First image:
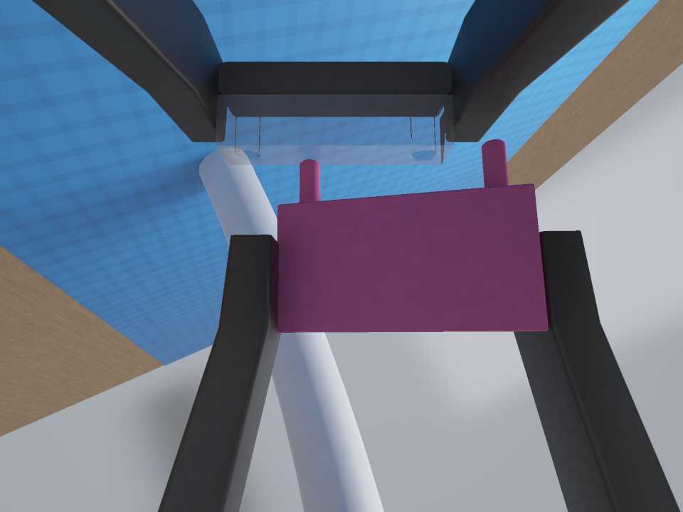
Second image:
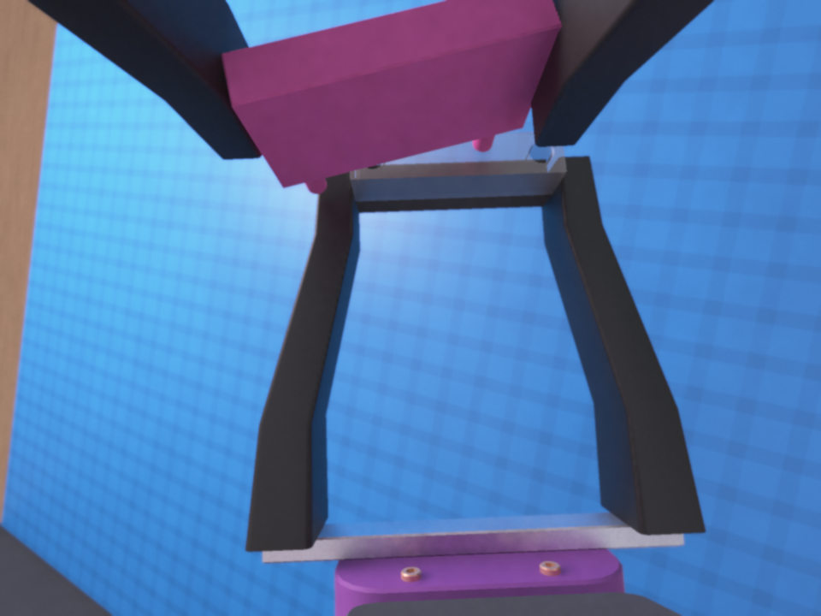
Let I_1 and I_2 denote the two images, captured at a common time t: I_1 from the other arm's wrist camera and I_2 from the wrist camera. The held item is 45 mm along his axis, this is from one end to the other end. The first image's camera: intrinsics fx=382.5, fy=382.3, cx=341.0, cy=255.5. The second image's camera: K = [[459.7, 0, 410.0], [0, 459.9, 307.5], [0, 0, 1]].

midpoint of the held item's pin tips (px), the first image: [396, 153]
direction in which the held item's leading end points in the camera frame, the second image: [0.01, 0.20, 0.98]

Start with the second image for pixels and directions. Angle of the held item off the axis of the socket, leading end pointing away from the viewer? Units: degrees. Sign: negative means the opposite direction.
+1
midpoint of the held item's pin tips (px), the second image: [400, 164]

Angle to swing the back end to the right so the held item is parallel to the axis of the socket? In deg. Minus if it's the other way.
+1

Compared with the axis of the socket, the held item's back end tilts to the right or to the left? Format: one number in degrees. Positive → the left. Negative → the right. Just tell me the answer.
+1

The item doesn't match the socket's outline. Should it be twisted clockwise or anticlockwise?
clockwise

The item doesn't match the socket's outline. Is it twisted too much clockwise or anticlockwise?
anticlockwise
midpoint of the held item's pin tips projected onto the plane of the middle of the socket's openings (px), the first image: [396, 151]
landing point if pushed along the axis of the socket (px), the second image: [400, 165]
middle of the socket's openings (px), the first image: [335, 155]
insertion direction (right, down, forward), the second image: [0.00, 0.21, 0.98]
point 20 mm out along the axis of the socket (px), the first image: [335, 229]
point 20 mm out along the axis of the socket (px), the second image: [465, 109]

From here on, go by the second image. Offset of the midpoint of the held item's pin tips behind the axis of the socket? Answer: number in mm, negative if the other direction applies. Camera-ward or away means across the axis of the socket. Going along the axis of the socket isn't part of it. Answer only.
-4.6

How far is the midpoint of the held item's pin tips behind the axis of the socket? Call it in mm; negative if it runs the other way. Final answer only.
-4.6

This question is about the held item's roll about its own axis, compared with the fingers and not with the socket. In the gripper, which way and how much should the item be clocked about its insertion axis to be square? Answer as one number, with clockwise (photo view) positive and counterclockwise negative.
13°

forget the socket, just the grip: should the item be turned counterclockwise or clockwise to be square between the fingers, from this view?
clockwise
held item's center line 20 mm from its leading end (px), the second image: [397, 122]
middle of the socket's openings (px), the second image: [457, 154]
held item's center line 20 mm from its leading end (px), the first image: [399, 228]

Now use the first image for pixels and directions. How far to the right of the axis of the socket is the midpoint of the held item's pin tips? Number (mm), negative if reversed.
+16.1
